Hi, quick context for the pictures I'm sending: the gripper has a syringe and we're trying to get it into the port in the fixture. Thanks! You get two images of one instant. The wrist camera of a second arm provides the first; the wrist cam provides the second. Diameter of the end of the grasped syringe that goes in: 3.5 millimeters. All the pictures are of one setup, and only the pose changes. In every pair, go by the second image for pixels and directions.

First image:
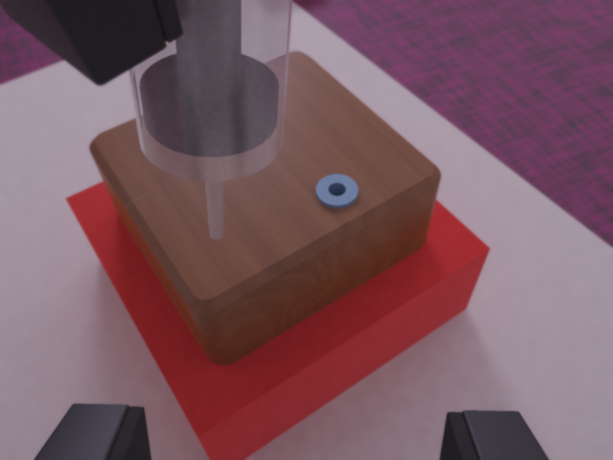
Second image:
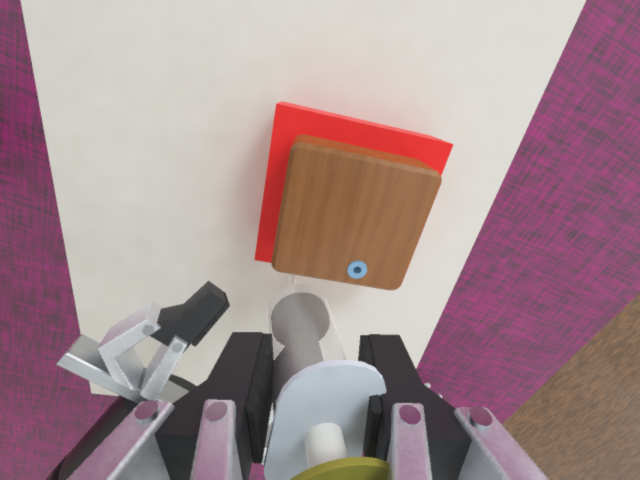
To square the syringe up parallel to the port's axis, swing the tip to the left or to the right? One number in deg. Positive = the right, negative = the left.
+9
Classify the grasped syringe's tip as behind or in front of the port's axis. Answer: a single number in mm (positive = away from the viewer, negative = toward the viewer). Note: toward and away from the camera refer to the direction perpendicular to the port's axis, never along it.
-6
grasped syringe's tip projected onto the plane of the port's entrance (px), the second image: [292, 265]
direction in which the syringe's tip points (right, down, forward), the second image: [-0.19, -0.43, 0.88]

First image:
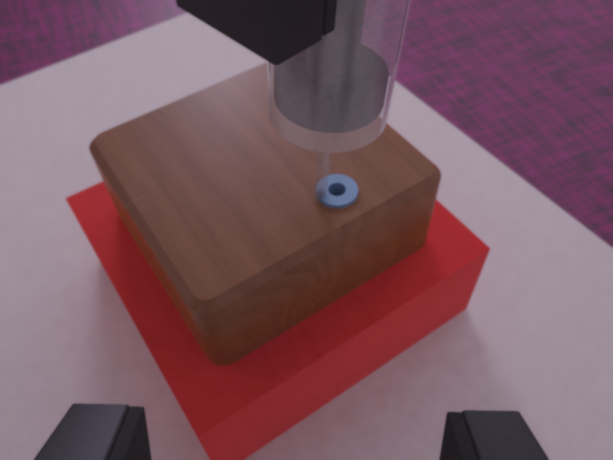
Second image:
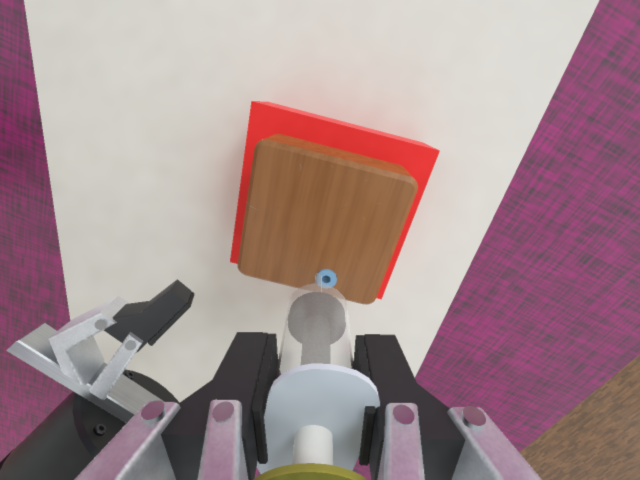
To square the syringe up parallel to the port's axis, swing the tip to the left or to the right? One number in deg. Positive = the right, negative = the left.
+4
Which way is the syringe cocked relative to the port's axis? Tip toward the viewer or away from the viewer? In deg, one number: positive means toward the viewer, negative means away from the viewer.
+2
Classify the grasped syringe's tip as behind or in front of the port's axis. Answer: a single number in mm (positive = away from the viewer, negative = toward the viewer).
-1
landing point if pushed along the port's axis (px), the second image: [318, 275]
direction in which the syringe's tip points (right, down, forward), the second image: [0.01, -0.44, 0.90]

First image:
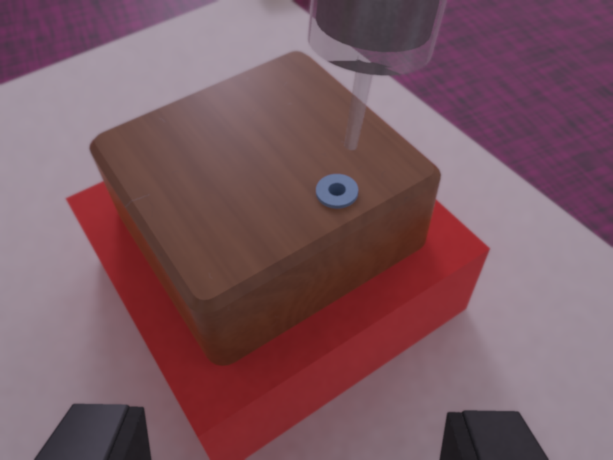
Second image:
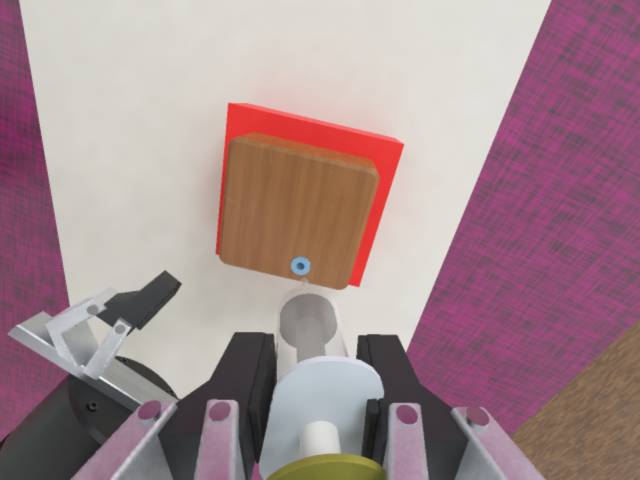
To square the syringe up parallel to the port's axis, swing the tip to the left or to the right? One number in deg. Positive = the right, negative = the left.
+10
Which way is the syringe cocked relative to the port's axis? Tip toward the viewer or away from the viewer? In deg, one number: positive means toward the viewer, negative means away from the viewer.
-3
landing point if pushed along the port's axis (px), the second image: [307, 267]
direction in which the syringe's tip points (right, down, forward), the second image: [-0.10, -0.39, 0.91]

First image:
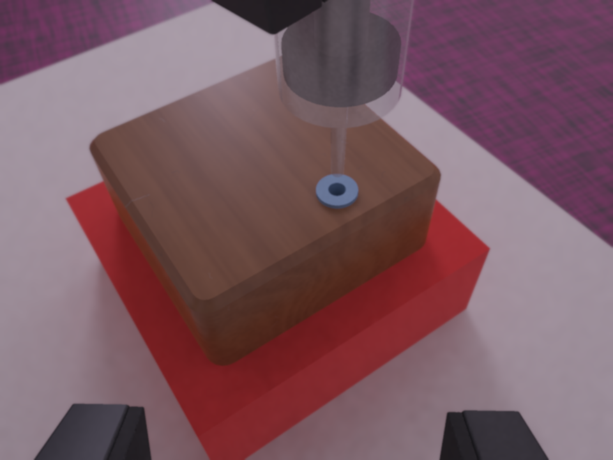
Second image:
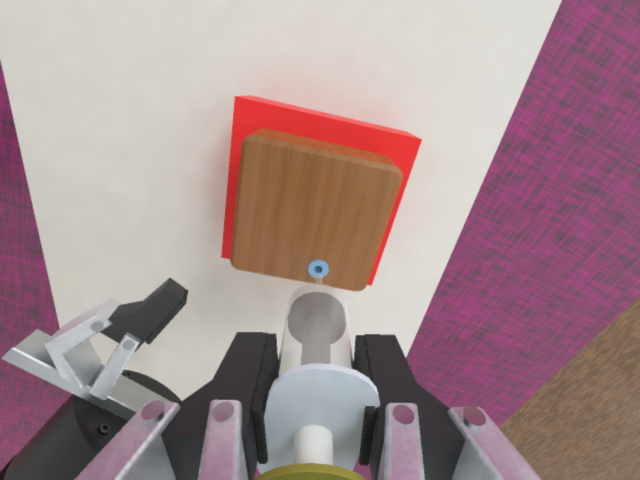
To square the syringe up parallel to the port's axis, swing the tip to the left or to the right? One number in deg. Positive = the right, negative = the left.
0
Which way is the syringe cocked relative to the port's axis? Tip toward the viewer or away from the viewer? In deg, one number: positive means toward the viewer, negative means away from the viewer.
0
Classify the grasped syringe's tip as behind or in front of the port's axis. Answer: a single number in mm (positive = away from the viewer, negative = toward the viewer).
0
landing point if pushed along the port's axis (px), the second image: [318, 269]
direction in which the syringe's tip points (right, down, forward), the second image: [0.01, -0.44, 0.90]

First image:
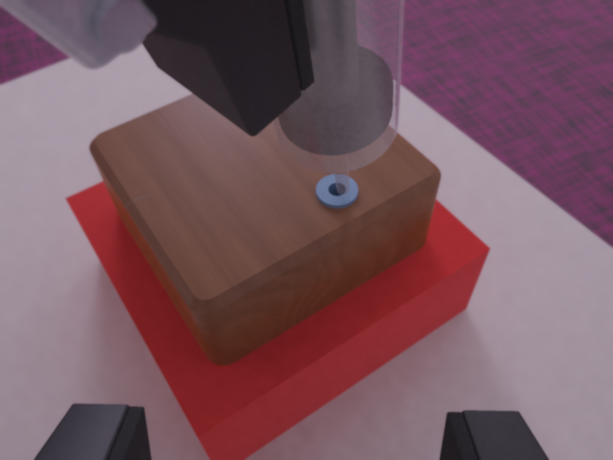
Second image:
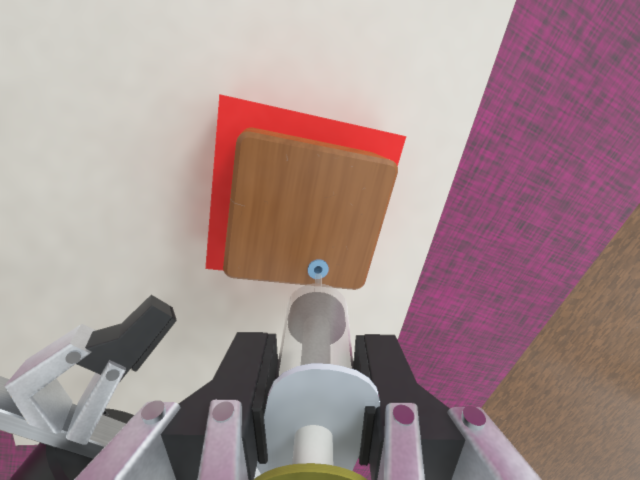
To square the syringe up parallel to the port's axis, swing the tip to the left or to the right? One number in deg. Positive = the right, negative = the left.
-10
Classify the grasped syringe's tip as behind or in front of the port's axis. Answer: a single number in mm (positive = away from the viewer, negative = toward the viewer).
+2
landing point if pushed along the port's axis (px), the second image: [317, 273]
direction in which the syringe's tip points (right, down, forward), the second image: [0.01, -0.44, 0.90]

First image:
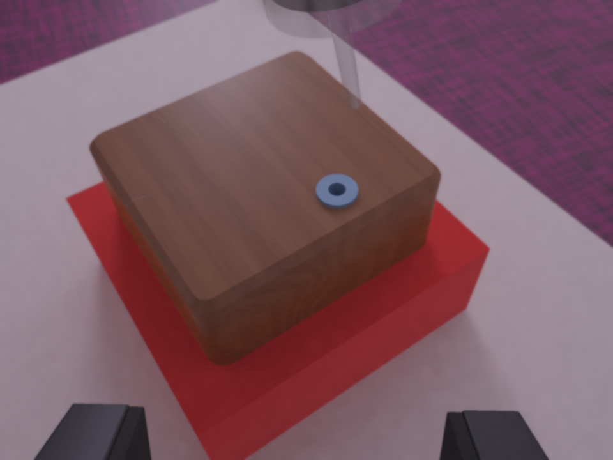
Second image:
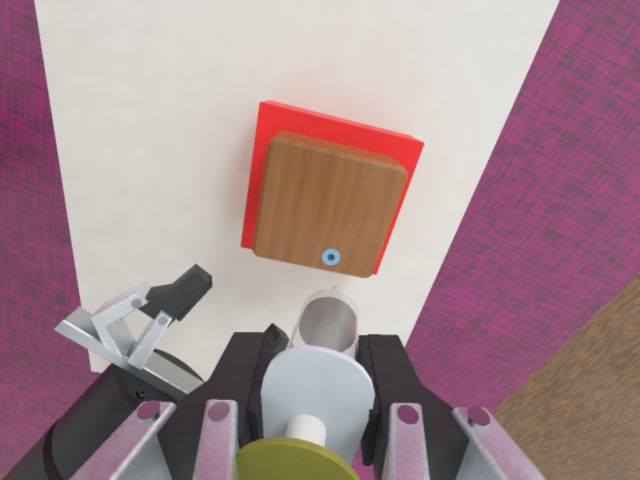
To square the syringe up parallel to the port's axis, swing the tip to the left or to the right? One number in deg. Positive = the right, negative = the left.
-7
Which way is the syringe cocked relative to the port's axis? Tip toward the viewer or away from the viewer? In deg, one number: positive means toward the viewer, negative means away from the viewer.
-7
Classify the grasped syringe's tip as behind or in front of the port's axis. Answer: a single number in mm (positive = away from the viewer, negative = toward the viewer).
+2
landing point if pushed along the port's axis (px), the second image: [334, 261]
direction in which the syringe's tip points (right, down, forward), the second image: [0.14, -0.32, 0.94]
